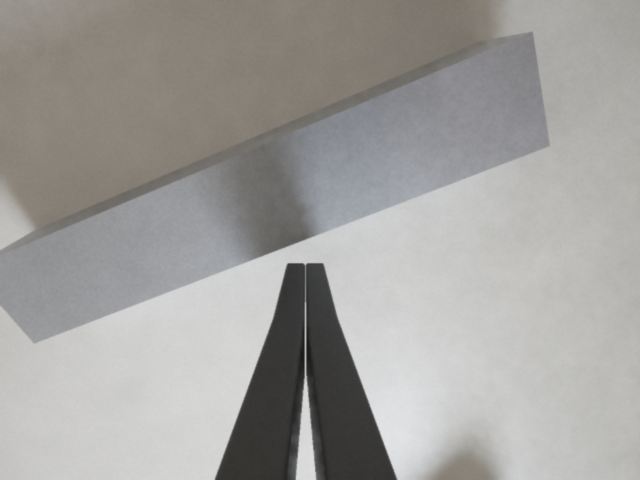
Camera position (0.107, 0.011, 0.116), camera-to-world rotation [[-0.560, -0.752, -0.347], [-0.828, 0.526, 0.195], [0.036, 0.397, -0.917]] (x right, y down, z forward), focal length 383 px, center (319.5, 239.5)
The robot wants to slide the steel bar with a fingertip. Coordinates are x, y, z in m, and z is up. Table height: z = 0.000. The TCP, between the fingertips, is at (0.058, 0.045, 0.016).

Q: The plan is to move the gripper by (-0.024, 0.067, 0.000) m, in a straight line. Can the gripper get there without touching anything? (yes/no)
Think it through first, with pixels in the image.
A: Path of the gripper's tip: (305, 289) to (189, 431)
Height above the table: 0.016 m to 0.016 m
Nothing is in the way.
Answer: yes

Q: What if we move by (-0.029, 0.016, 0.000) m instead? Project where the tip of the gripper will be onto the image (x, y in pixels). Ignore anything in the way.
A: (314, 374)

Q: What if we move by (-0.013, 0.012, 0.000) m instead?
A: (295, 337)
